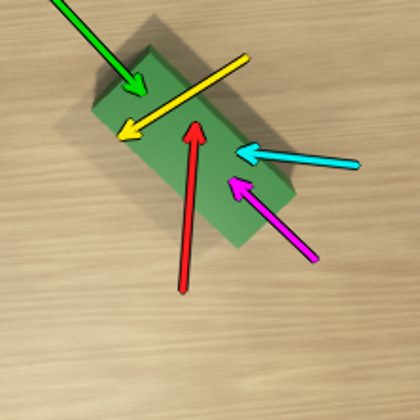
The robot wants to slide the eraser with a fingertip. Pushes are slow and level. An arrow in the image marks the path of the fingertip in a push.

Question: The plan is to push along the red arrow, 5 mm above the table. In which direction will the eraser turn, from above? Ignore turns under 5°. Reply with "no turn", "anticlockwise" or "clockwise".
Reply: anticlockwise
